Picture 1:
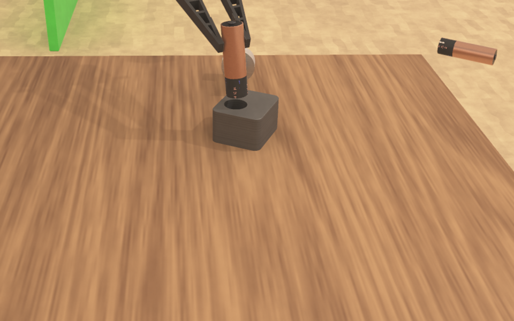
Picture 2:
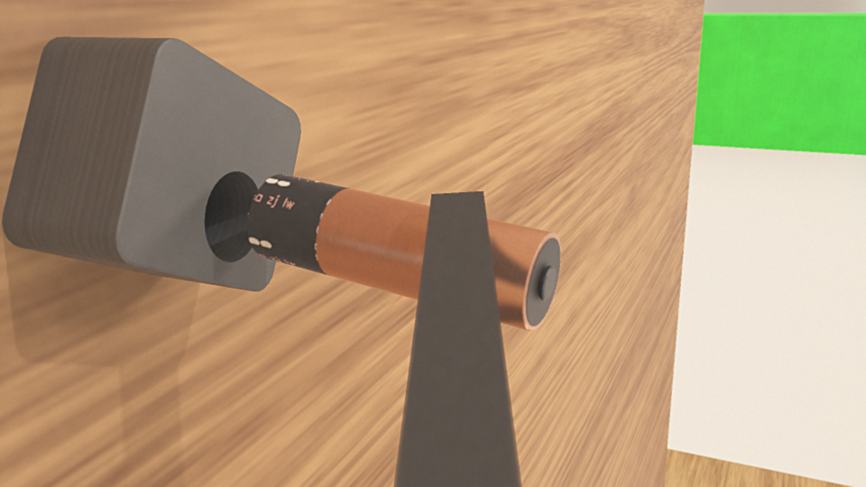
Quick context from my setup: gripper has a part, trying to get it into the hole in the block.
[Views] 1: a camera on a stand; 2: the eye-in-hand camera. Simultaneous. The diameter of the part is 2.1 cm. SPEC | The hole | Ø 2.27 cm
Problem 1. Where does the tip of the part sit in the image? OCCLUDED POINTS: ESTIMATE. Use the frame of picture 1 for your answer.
(237, 94)
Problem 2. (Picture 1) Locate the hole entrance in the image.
(235, 104)
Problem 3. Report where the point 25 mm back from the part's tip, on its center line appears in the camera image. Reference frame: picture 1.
(235, 69)
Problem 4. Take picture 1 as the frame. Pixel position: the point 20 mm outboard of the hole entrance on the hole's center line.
(236, 85)
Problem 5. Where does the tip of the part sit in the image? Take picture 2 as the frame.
(274, 216)
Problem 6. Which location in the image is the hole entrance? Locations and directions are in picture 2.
(234, 216)
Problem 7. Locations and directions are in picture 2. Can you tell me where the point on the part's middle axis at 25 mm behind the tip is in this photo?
(361, 237)
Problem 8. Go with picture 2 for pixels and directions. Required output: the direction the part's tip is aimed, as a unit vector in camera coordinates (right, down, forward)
[-0.88, -0.21, 0.43]
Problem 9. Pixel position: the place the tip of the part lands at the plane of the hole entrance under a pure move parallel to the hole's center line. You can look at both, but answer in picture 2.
(238, 211)
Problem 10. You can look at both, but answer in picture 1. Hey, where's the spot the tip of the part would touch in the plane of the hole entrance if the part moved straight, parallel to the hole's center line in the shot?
(236, 104)
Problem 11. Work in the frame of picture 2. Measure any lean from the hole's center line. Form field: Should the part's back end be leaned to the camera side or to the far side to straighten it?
The back end should be leaned 2.1° to the far side.
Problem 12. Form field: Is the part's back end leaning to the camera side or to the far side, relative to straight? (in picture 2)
The back end leans 2.1° to the camera side.
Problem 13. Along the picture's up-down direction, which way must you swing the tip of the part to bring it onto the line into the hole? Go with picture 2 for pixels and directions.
Downward
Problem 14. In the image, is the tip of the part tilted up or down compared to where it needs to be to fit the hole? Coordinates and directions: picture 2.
up
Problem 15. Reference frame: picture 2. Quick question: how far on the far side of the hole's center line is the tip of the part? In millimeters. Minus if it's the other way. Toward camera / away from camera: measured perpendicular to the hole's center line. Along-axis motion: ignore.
1.1
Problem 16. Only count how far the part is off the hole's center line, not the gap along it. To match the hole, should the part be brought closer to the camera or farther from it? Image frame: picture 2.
Closer
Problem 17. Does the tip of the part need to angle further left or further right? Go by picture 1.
Further left
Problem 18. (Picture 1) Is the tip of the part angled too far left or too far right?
Too far right
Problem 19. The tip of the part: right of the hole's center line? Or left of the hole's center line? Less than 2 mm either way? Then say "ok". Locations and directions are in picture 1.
ok
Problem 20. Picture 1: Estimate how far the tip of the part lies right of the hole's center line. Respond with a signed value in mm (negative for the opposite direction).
1.1
